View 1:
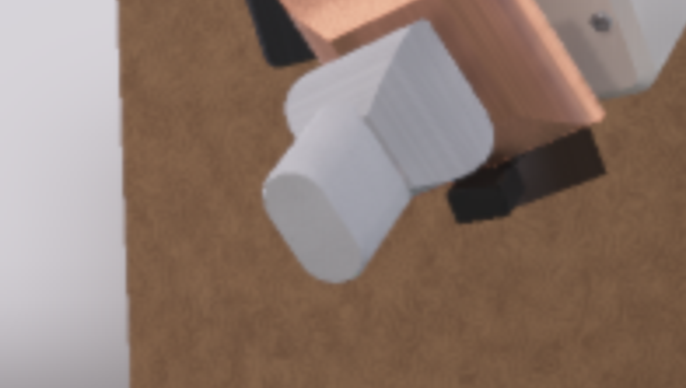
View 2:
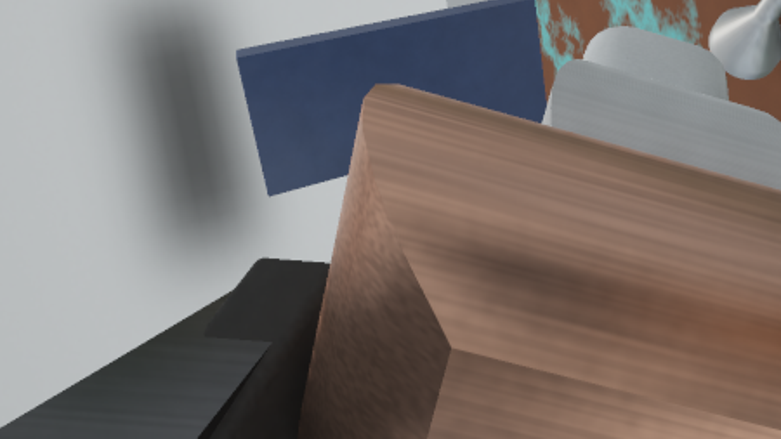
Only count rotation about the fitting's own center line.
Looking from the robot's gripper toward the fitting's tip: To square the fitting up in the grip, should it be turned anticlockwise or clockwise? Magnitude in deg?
anticlockwise, 12 deg
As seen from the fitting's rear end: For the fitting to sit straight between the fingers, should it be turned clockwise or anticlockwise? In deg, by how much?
anticlockwise, 12 deg
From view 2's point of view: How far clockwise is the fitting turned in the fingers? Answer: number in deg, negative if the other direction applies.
+12
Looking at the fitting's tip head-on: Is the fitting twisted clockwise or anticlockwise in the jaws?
anticlockwise
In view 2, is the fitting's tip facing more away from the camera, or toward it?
away
